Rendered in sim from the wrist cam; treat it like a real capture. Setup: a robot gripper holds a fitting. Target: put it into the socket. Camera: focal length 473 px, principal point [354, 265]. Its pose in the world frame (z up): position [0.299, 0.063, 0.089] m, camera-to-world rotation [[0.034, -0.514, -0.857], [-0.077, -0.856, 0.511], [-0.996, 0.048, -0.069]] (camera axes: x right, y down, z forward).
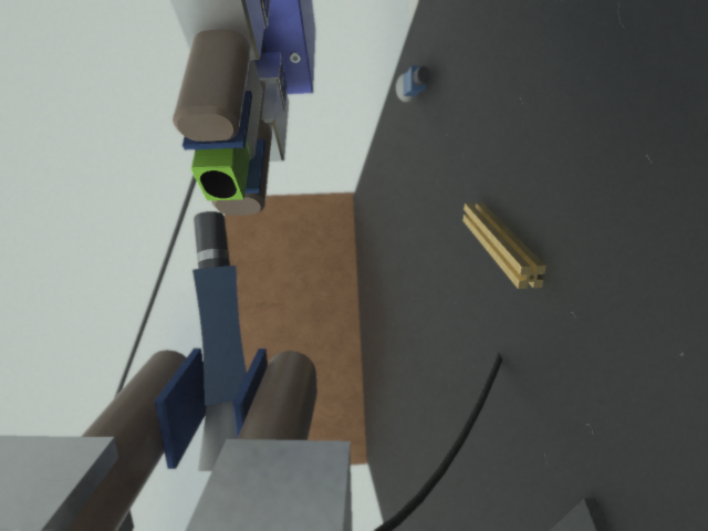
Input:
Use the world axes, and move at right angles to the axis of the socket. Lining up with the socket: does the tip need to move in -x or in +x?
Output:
-x
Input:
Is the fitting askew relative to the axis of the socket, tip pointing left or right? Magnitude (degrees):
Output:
14 degrees left
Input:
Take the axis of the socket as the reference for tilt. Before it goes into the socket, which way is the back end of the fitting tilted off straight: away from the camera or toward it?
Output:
The back end is tilted 13° away from the camera.
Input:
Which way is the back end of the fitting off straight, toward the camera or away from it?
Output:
Away from the camera, by 13°.
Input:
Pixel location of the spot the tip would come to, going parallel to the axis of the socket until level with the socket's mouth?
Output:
[216, 178]
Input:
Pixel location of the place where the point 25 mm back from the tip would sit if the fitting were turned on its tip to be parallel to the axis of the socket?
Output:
[195, 296]
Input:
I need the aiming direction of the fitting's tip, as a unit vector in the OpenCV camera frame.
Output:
[-0.17, -0.96, 0.24]
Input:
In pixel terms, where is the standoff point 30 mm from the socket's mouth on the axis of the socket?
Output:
[204, 268]
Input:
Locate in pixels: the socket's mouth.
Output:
[218, 185]
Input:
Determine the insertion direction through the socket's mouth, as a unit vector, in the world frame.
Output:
[0.00, 1.00, -0.06]
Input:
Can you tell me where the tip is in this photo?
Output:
[209, 218]
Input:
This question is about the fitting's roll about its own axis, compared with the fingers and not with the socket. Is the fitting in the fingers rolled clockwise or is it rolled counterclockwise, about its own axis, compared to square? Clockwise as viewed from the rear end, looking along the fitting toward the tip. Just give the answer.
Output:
clockwise
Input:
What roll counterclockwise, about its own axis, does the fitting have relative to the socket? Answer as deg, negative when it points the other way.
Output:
-16
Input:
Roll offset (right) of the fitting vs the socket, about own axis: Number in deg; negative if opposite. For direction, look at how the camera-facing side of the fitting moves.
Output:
16
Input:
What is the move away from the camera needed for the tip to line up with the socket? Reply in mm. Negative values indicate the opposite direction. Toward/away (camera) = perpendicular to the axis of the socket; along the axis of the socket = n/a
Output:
2.8
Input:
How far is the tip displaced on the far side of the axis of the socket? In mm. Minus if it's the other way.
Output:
-2.8
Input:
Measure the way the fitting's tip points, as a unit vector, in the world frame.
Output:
[0.28, 0.95, 0.11]
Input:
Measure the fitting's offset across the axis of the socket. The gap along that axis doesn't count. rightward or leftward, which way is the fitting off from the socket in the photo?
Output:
leftward
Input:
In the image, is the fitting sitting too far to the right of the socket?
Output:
No
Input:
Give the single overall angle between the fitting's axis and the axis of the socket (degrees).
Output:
19
